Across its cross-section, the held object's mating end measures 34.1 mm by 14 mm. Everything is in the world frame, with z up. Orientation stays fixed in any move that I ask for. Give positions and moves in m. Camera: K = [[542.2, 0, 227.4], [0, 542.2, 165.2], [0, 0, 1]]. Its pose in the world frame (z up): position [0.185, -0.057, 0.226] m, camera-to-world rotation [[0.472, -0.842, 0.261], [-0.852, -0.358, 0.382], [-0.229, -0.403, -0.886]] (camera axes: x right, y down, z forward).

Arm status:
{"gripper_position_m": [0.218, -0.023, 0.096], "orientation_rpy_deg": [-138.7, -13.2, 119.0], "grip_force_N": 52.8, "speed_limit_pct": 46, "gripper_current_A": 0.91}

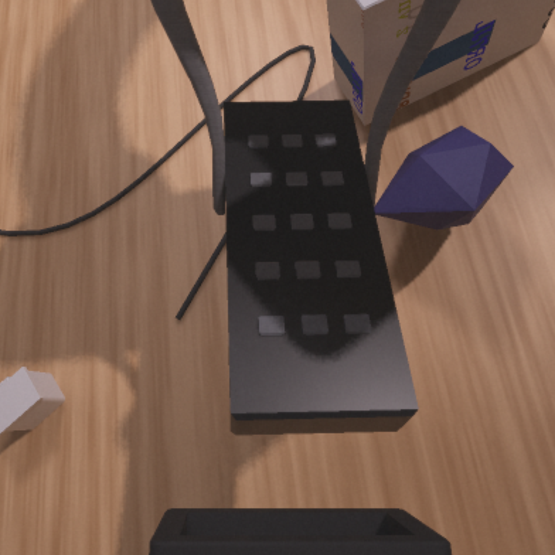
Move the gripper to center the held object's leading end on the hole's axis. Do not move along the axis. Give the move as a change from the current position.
[-0.003, 0.004, 0.008]

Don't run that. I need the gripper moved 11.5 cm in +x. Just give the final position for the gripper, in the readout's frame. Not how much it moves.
[0.333, -0.023, 0.096]
